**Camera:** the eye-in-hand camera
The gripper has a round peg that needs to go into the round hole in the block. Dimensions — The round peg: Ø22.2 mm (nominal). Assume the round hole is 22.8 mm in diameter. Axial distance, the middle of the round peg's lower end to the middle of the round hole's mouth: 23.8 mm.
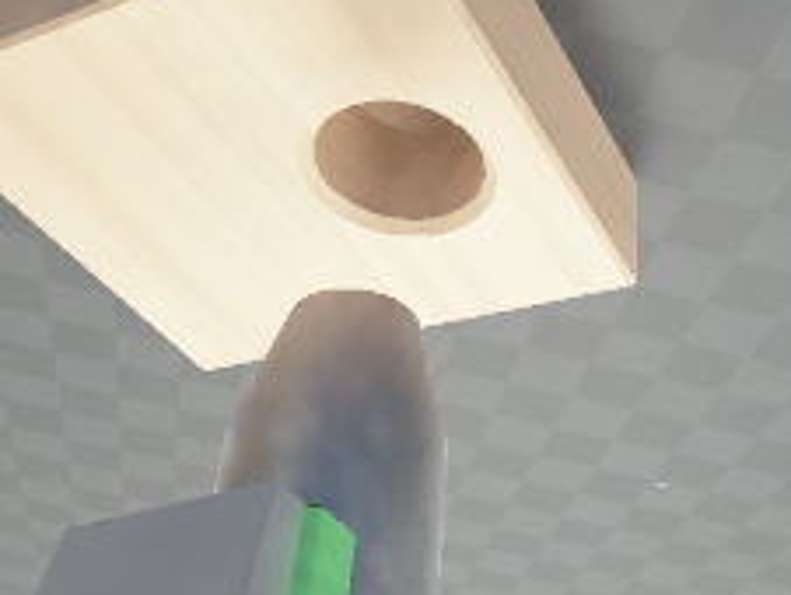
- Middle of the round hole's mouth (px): (396, 172)
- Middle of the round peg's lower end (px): (354, 324)
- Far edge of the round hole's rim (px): (383, 225)
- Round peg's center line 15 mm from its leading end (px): (336, 456)
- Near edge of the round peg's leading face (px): (363, 289)
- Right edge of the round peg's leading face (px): (419, 333)
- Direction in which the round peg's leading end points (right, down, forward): [0.02, -0.70, 0.71]
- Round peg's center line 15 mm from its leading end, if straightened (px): (323, 452)
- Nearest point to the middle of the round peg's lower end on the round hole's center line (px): (358, 330)
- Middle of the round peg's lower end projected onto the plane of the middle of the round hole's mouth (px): (393, 167)
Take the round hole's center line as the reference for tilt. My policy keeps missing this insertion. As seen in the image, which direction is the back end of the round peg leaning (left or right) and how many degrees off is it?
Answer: Right, 5 degrees
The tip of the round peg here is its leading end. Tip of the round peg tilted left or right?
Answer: Left
